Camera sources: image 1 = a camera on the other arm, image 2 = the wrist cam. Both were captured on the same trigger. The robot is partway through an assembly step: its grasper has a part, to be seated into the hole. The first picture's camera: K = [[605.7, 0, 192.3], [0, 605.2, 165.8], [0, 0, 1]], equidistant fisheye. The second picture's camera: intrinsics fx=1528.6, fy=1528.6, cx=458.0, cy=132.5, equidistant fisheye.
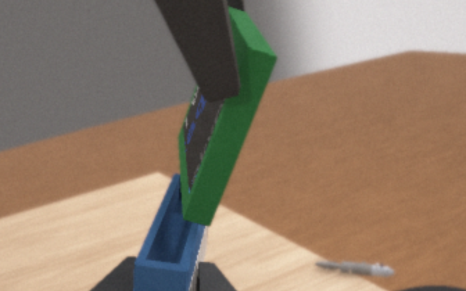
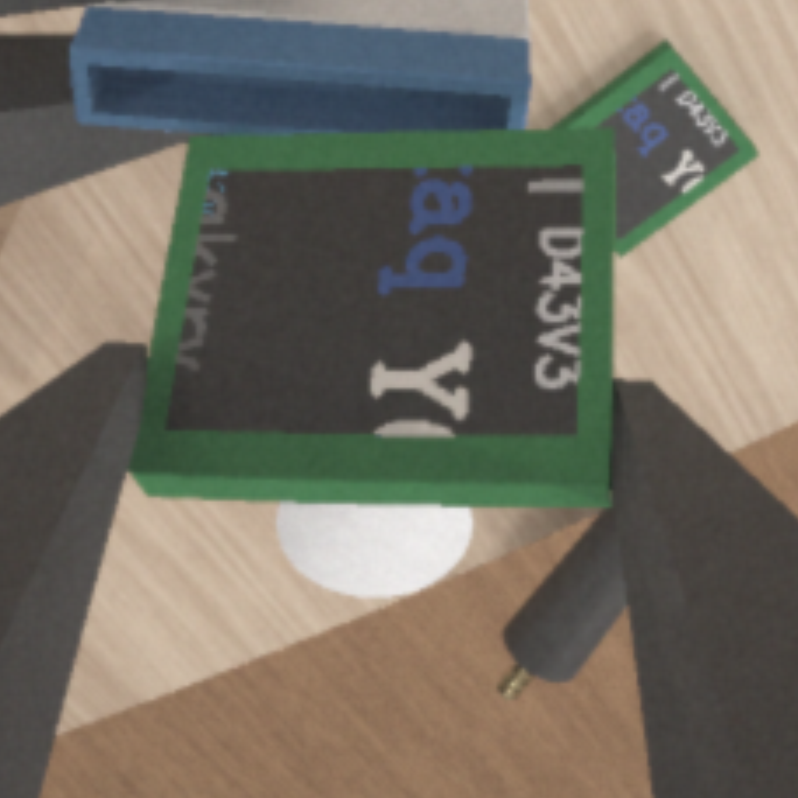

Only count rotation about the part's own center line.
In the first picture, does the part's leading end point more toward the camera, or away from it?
away

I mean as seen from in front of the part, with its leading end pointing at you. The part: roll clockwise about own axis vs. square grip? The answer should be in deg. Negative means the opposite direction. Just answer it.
11

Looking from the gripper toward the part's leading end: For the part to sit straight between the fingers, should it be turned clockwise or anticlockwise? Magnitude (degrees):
clockwise, 11°
